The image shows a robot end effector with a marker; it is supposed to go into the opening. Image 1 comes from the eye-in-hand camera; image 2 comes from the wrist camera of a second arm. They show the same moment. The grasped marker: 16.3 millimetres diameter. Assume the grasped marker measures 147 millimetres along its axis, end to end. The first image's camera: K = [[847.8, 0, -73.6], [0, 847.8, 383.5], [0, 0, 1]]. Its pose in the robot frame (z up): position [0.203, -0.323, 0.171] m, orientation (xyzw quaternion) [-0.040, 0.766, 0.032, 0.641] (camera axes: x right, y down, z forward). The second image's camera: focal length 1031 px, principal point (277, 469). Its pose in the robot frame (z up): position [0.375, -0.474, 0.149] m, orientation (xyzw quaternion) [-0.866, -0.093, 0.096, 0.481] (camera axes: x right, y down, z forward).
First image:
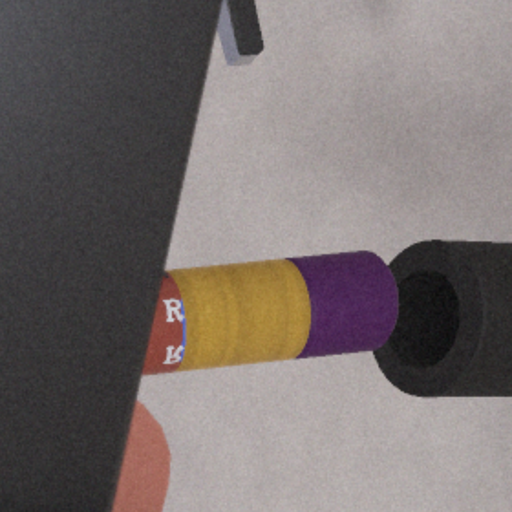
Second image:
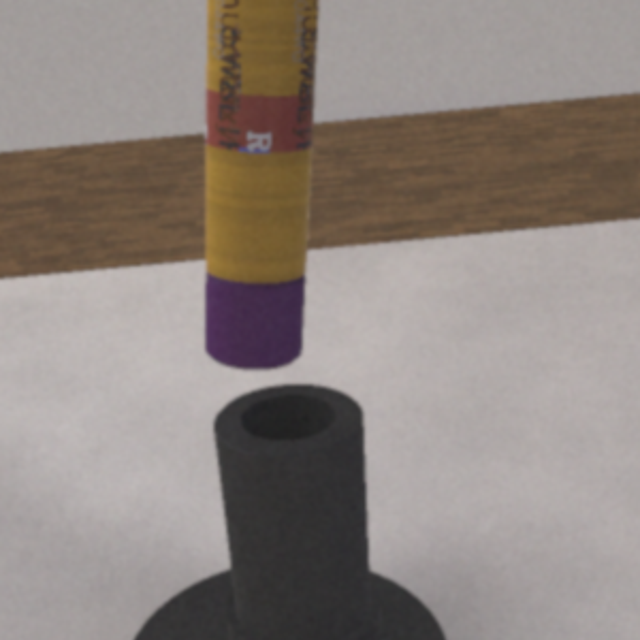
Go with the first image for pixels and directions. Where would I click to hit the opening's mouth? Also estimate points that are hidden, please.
(420, 319)
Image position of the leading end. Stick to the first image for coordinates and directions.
(370, 300)
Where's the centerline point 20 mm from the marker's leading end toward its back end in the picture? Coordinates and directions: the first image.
(251, 312)
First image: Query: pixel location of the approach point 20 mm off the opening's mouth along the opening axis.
(314, 317)
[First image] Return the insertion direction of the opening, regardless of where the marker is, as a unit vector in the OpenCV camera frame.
[0.98, 0.00, 0.18]
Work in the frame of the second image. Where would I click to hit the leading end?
(253, 355)
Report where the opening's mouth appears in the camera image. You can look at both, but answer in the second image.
(288, 416)
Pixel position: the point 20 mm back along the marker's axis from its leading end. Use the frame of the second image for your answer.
(256, 236)
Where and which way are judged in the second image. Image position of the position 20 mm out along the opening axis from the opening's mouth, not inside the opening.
(279, 310)
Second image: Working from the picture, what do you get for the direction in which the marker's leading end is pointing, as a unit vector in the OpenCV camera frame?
[-0.04, 0.90, 0.44]
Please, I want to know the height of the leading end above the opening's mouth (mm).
13.1
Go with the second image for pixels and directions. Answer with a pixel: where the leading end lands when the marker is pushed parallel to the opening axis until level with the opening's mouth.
(260, 423)
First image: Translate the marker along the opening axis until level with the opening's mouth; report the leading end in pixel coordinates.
(441, 302)
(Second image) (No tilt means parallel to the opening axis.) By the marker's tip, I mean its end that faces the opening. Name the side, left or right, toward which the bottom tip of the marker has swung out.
left
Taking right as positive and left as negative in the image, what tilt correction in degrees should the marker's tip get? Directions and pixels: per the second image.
7°
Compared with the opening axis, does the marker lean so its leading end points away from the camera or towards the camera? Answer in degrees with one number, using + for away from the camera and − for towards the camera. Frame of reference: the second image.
-5
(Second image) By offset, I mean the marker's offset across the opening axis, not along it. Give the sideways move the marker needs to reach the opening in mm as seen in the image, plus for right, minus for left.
+5.0 mm
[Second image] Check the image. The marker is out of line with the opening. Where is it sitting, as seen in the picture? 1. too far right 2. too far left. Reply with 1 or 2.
2
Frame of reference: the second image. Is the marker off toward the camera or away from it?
toward
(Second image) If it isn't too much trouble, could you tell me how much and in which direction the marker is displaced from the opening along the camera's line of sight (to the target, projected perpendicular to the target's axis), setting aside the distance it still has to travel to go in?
1.5 mm toward the camera
